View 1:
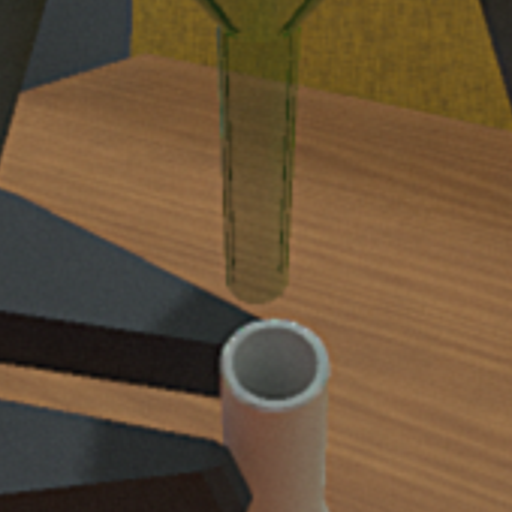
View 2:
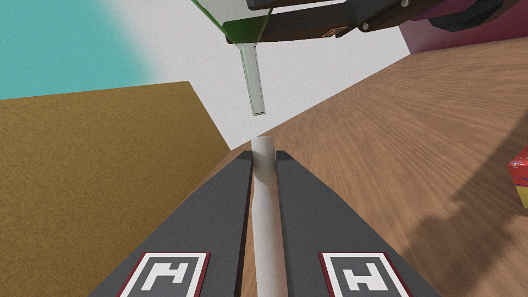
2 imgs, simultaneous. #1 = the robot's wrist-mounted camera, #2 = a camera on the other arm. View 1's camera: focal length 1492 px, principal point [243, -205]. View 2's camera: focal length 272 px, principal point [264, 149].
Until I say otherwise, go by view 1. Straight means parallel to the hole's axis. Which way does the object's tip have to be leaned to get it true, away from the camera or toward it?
Away
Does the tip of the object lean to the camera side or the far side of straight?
It leans to the camera side, by 6°.
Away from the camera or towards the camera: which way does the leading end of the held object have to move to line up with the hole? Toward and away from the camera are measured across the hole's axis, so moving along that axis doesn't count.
towards
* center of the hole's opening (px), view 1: [275, 362]
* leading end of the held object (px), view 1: [256, 281]
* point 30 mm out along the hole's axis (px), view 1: [276, 183]
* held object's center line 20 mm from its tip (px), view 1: [257, 142]
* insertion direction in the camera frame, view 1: [0.01, 0.84, 0.54]
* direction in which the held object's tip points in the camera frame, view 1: [0.00, 0.89, 0.45]
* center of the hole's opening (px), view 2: [262, 136]
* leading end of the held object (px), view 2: [259, 114]
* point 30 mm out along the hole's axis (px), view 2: [258, 83]
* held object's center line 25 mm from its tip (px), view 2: [251, 68]
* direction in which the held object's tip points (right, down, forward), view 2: [0.17, 0.98, 0.05]
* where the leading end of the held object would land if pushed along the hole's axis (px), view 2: [260, 136]
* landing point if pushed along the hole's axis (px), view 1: [256, 349]
